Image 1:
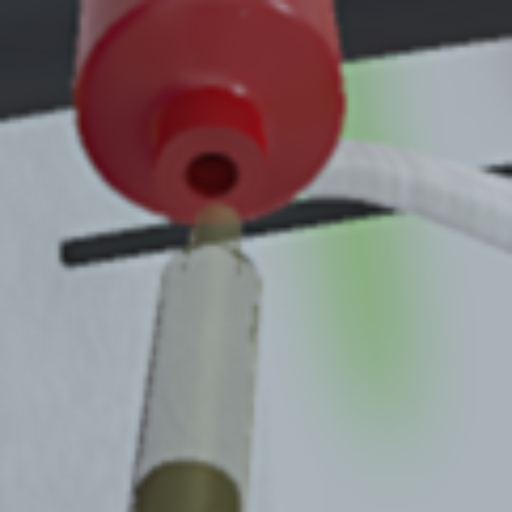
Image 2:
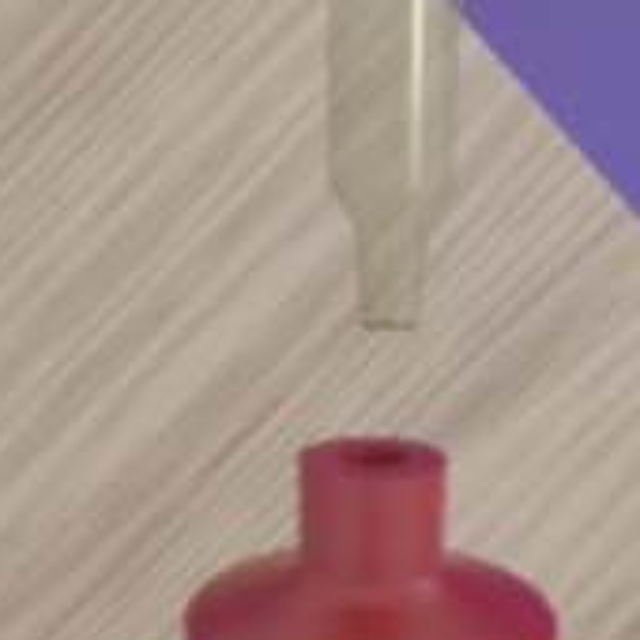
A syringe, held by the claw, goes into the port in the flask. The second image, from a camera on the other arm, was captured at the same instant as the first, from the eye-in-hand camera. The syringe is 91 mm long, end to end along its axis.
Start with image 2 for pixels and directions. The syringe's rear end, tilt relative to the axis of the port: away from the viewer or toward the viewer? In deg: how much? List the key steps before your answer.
If it were straight, the syringe would be seen about 78° from end-on
It's seen about 83° from end-on
Its rear end leans 83 - 78 = 5° away from the viewer, so its tip points toward the viewer
So: away, 5°
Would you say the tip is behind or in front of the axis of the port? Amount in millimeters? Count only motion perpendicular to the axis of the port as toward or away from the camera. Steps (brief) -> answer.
Image 2: tip at (388, 326), port at (372, 457)
Image 1: tip at (217, 223), port at (211, 175)
Let g be the gap along the axis, d the offset away from image 2's camera, and s the offset to the right in image 2
s ≈ 1.1 mm
In image 2 it looks 10.8 mm out along the axis: 0.96 g + 0.29 d = 10.8
In image 1 it looks 0.5 mm across the axis (right is positive): -1.0 d = 0.5
Solving: g = 11.4 mm, d = -0.5 mm
So: in front, 0.5 mm
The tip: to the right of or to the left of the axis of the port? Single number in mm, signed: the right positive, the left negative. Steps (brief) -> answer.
Tip at (388, 326), port at (372, 457)
Gap along the axis ≈ 11.5 mm
Pushed straight in, it lands at (386, 458)
Its miss has a component of 13.3 px to the right
Scale that way ≈ 11.75 px/mm
Offset = 13.3 / 11.75 = 1.1 mm
So: 1.1
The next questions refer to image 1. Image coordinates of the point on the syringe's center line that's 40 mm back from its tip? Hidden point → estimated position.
(191, 476)
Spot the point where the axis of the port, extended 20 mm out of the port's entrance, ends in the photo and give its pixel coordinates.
(214, 278)
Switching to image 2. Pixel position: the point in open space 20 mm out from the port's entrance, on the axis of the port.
(377, 221)
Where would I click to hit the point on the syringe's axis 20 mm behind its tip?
(393, 75)
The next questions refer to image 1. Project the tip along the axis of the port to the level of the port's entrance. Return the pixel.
(215, 166)
